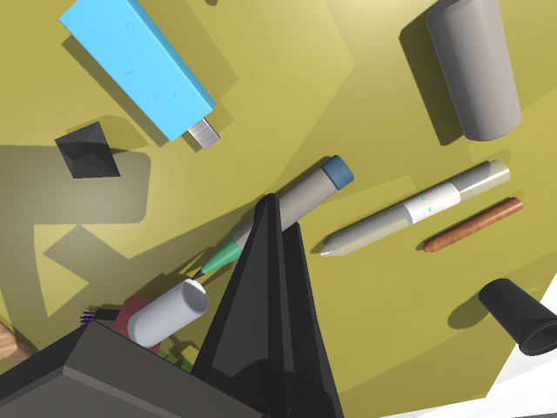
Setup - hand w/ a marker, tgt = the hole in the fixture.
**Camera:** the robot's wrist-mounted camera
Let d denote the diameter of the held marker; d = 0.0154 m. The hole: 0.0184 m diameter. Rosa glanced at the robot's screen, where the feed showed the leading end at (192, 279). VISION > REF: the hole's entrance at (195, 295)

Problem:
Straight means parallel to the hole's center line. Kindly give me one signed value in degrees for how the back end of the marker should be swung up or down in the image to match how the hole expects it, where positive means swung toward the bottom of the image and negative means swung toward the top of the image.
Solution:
+2°

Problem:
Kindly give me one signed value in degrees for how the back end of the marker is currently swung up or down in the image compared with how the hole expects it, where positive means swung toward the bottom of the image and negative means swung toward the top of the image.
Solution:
-2°

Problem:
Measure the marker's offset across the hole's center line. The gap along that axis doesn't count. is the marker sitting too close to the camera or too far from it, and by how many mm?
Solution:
too far from the camera, 2.2 mm

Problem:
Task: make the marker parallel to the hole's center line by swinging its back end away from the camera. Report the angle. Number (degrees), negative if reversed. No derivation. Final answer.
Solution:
-1

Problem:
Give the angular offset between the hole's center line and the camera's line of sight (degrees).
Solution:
56°

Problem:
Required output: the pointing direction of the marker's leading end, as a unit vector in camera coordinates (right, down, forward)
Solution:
[-0.79, 0.59, 0.17]

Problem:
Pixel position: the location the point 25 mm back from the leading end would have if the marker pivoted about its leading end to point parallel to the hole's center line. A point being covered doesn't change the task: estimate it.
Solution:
(227, 255)

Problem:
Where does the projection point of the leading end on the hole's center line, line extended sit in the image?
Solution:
(198, 293)

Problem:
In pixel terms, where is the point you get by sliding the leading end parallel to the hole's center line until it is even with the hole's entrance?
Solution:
(189, 281)

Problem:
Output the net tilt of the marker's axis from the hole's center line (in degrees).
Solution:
2°
